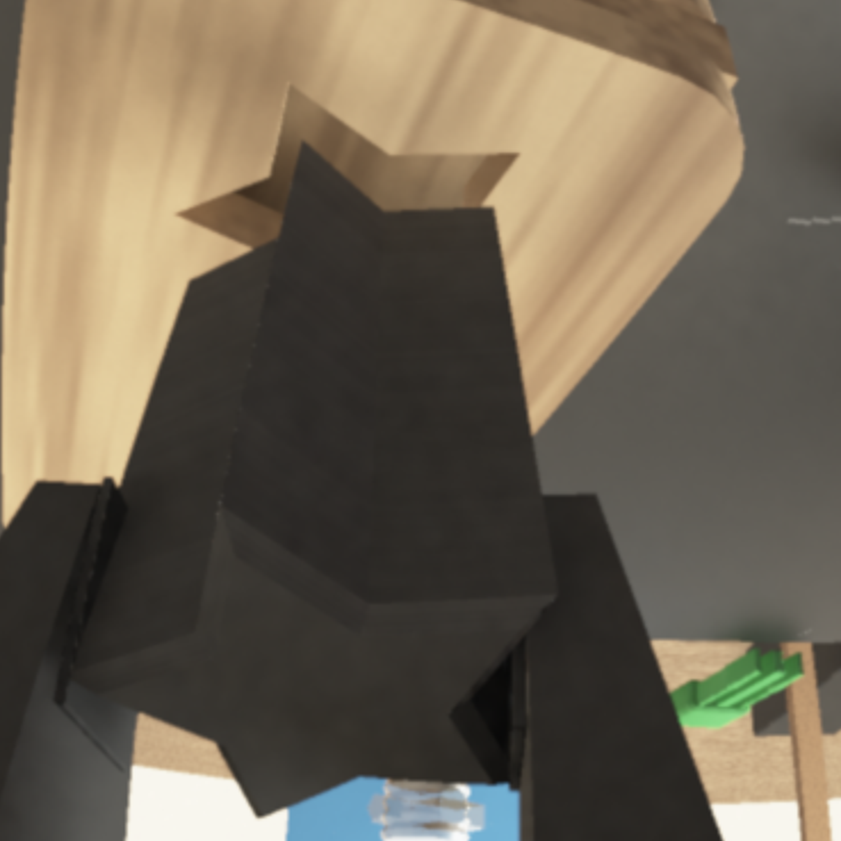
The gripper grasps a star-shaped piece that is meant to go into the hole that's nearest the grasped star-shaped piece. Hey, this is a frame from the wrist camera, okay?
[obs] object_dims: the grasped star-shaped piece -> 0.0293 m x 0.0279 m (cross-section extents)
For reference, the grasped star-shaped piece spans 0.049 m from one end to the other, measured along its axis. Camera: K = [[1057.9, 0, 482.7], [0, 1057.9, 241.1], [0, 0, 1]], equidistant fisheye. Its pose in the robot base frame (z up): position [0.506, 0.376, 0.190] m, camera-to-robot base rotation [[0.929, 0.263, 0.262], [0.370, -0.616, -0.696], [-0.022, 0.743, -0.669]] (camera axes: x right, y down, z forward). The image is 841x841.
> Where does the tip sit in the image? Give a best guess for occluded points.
x=352, y=281
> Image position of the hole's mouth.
x=357, y=225
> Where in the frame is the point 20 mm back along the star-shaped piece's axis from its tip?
x=341, y=409
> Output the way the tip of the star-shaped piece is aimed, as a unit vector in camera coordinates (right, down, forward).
[-0.06, -0.46, 0.88]
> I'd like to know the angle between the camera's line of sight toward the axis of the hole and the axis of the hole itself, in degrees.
48
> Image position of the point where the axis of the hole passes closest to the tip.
x=347, y=298
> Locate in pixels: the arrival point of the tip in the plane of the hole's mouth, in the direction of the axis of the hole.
x=362, y=207
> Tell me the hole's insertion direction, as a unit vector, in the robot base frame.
[0.00, 0.00, -1.00]
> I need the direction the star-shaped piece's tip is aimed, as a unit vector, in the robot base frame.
[0.05, -0.35, -0.93]
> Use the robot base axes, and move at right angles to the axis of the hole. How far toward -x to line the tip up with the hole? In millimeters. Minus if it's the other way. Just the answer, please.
-0.2
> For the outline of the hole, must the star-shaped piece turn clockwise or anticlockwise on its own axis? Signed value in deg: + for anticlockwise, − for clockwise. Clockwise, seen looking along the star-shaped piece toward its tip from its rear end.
1
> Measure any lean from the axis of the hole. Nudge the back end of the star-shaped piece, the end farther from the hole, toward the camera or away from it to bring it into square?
Away from it
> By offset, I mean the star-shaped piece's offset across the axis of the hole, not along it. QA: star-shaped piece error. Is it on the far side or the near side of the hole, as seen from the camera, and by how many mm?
Near side, 2.6 mm
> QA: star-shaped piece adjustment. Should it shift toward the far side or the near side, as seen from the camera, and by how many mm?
Far side, 2.6 mm
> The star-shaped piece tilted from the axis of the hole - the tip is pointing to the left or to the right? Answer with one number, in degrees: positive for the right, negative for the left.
-1
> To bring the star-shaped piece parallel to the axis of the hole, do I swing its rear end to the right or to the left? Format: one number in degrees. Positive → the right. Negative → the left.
-1
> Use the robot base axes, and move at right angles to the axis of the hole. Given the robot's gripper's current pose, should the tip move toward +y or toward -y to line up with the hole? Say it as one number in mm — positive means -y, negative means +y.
2.6
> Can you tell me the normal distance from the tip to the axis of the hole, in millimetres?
2.6
